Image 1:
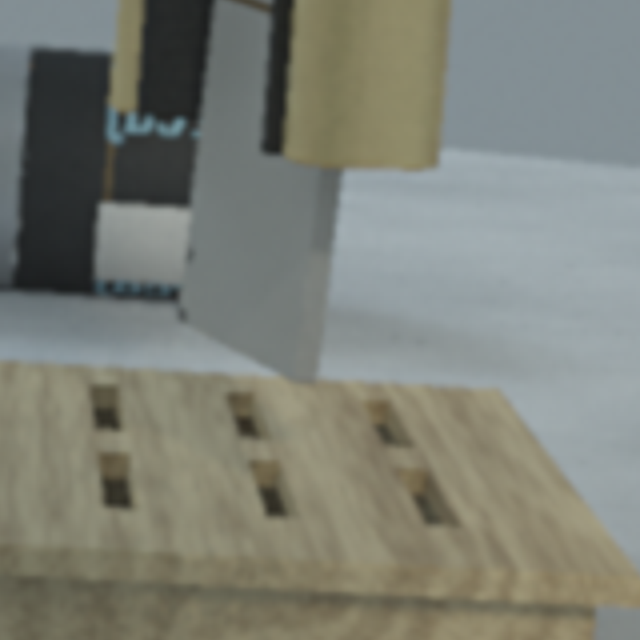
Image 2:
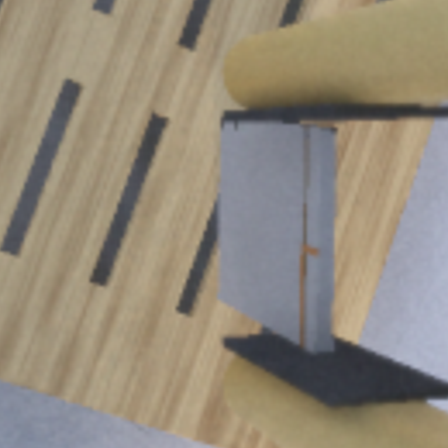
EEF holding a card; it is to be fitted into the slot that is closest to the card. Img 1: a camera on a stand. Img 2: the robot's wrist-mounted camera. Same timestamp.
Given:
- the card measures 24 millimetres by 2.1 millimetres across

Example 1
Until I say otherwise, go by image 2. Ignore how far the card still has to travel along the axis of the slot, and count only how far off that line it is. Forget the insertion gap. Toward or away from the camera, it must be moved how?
Away from the camera
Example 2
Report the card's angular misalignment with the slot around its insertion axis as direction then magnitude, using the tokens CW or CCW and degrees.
CCW 21
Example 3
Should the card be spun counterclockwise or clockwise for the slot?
Clockwise
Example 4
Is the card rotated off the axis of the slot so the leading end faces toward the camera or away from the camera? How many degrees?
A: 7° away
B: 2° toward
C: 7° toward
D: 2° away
B
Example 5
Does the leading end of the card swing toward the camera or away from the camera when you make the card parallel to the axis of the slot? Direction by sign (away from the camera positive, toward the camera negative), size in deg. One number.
+2
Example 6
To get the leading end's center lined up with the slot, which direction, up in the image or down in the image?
down
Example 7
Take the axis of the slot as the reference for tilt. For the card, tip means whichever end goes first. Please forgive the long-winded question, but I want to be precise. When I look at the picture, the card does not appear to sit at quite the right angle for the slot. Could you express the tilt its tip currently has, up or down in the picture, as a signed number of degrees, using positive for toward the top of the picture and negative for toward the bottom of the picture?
+2°
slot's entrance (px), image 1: x=273, y=487
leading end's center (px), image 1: x=245, y=351
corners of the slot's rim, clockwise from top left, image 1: x=246, y=459, x=280, y=460, x=301, y=518, x=265, y=516
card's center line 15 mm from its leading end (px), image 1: x=266, y=174
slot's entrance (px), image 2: x=214, y=231
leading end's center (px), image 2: x=226, y=208
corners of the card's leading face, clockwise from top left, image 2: x=220, y=116, x=235, y=116, x=232, y=298, x=217, y=299
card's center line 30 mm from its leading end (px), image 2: x=318, y=238
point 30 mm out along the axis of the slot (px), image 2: x=290, y=250
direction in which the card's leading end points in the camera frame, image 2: [-0.34, -0.05, 0.94]
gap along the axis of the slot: 11 mm
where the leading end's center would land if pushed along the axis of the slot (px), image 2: x=203, y=203
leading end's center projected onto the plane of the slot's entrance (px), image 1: x=235, y=478
